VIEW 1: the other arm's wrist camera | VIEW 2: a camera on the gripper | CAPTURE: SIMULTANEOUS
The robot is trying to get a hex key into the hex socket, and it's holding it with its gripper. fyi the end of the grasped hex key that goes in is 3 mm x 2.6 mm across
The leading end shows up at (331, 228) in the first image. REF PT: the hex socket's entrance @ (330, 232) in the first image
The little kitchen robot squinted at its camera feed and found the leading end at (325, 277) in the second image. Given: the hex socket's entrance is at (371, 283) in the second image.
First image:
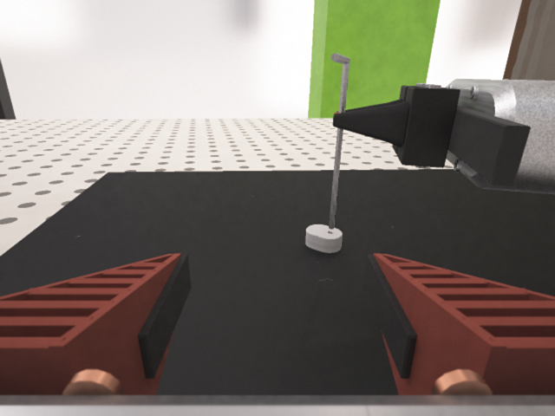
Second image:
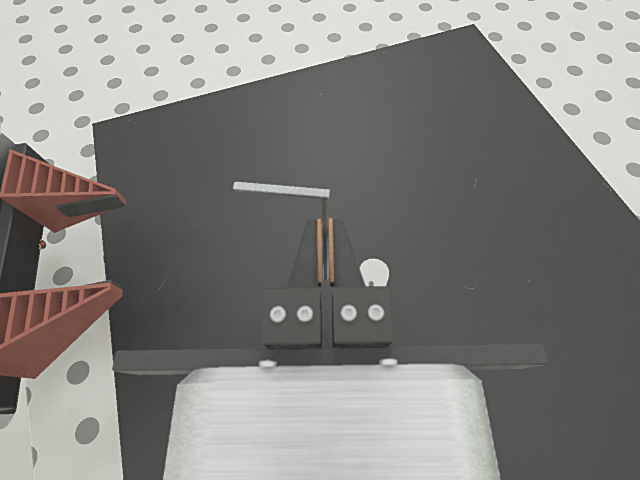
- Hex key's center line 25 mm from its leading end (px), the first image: (335, 183)
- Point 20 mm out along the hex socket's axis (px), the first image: (333, 202)
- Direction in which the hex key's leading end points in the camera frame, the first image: [-0.02, 0.93, 0.37]
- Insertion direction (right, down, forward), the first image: [-0.02, 0.93, 0.37]
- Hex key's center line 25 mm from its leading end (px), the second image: (325, 260)
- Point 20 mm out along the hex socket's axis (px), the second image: (375, 272)
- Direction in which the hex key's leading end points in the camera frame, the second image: [0.02, 0.42, 0.91]
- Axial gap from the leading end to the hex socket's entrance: 14.5 mm
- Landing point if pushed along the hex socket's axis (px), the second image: (326, 286)
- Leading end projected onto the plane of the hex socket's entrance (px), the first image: (329, 252)
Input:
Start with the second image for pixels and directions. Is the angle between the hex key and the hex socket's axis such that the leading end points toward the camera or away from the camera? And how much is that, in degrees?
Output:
0.0°
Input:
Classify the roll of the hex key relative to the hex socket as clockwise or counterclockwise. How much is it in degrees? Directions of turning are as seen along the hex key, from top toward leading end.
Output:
Hard to tell from this view: somewhere between 18.0° clockwise and 27.0° counterclockwise. A closer look or another angle would help.
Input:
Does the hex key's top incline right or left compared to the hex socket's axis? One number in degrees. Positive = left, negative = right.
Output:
0.0
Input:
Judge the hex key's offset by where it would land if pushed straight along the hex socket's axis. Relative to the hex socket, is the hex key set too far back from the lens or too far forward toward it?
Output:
Too far forward toward the lens, 6.1 mm.
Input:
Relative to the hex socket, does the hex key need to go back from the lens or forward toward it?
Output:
Back from the lens, 6.1 mm.
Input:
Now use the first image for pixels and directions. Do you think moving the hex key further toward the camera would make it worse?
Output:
Yes
